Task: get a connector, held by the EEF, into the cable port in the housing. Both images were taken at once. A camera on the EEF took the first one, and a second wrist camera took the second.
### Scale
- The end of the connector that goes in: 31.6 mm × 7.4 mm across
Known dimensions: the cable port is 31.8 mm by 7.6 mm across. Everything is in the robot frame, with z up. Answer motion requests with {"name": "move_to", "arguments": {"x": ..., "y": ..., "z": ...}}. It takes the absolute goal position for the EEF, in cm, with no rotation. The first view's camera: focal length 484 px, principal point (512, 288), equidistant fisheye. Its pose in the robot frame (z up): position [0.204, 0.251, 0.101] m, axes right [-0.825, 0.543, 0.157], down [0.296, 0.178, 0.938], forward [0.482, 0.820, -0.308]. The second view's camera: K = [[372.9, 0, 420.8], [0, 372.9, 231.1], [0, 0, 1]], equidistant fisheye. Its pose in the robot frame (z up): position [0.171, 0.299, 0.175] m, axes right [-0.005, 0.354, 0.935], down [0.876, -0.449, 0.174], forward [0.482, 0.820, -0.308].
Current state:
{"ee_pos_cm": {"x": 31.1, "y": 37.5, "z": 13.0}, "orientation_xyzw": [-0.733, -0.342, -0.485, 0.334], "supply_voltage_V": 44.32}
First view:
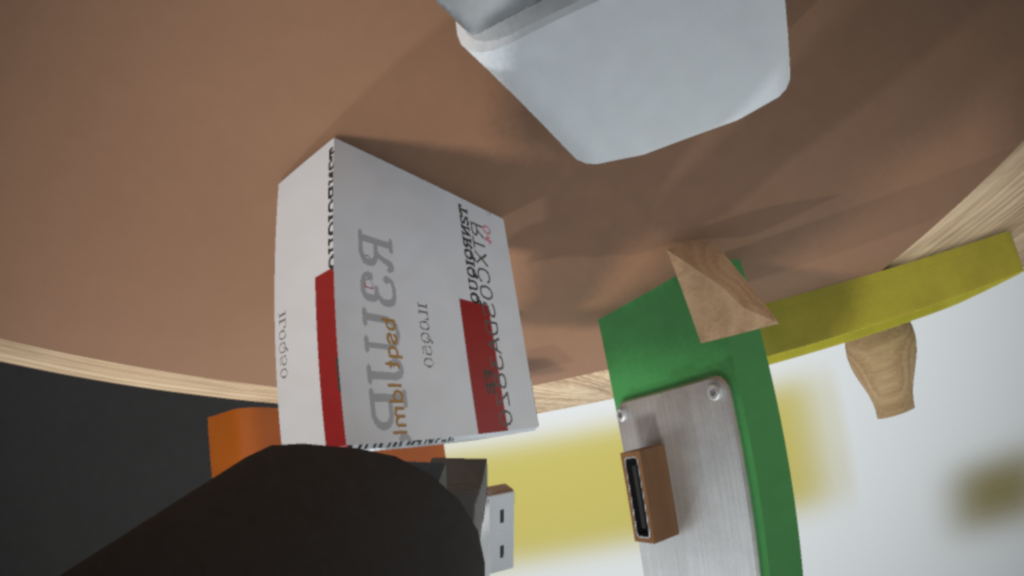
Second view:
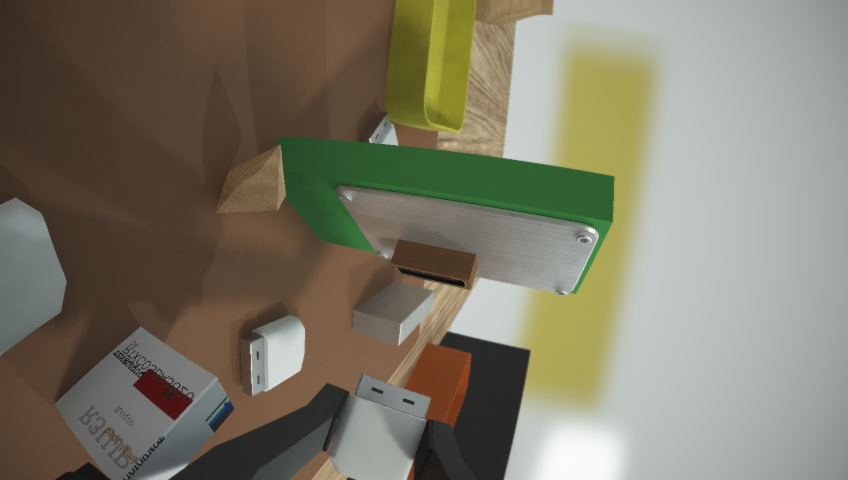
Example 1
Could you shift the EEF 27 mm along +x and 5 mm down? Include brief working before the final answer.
Now at {"x": 31.1, "y": 37.5, "z": 13.0}
Move by {"x": 2.7, "y": 0.0, "z": -0.5}
x: 31.1 + 2.7 = 33.8
y: 37.5 + 0.0 = 37.5
z: 13.0 - 0.5 = 12.5
Final answer: {"name": "move_to", "arguments": {"x": 33.8, "y": 37.5, "z": 12.5}}
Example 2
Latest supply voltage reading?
44.32 V
